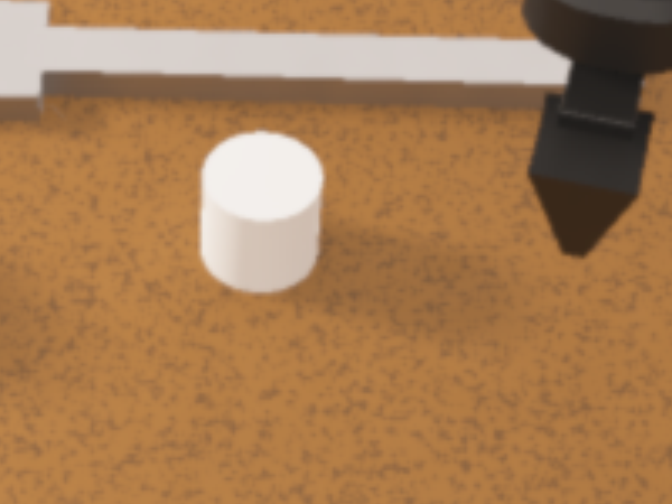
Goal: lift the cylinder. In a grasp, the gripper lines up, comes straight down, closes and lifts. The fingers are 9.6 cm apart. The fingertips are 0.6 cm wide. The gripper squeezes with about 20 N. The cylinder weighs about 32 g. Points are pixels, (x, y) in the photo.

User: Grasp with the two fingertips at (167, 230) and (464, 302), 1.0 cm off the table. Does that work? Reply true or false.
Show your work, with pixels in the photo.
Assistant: Way in: clear.
The fingers overlap it by 2.4 cm from their tips.
Width at the pads: 3.5 cm
Once gripped, the pads press on it about 10° from head-on.
Weight: about 32 g
Center of mass: (260, 212), 1.0 cm horizontally from the middle of where it's gripped
The pads can hold that.
Answer: true
